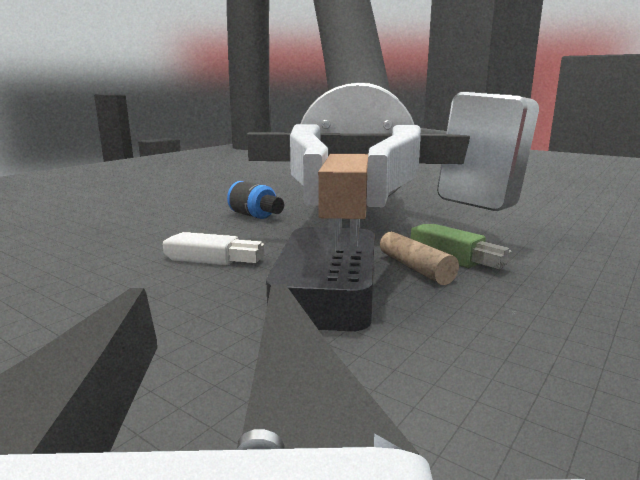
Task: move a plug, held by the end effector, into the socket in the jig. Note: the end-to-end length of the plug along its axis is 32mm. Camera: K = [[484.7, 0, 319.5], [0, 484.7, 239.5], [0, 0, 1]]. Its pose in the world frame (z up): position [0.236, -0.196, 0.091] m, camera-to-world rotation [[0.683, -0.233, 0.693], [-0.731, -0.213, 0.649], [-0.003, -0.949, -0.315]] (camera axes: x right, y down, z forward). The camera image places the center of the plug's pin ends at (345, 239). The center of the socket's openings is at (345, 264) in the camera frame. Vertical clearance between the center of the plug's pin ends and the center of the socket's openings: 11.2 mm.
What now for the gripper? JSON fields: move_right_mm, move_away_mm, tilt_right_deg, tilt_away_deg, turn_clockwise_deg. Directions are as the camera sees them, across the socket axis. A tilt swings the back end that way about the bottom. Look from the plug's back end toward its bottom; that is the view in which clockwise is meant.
{"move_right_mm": 0.1, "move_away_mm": 0.4, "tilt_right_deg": 0, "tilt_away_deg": 0, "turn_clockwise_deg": 0}

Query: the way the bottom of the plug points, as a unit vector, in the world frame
[0.01, 0.00, -1.00]

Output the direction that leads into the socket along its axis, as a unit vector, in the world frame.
[0.00, 0.00, -1.00]

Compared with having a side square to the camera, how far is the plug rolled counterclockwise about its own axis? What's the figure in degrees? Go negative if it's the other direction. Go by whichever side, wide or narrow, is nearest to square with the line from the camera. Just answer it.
-4

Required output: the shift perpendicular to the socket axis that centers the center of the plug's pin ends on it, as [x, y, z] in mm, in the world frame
[0.4, 0.1, 0.0]
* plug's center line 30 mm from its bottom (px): (346, 166)
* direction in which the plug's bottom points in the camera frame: [0.01, 0.95, 0.32]
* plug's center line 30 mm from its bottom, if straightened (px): (346, 166)
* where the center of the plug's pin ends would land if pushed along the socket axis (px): (345, 264)
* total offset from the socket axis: 0.4 mm
